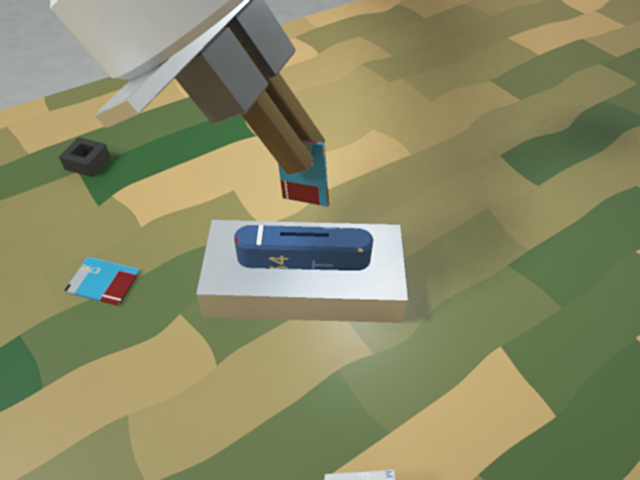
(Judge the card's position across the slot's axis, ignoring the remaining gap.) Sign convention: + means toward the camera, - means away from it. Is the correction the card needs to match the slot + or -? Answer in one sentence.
The correction is +.

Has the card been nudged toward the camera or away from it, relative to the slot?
Away from it

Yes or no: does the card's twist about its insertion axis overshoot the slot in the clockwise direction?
Yes

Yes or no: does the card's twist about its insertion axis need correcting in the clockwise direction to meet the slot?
No

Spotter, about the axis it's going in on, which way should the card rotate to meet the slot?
Counterclockwise

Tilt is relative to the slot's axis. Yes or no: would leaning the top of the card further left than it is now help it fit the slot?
no

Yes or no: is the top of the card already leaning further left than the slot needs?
yes

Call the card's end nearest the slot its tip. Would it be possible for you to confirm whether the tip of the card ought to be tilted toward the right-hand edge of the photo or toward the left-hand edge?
It ought to be tilted toward the left-hand edge.

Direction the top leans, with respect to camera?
Away from the camera.
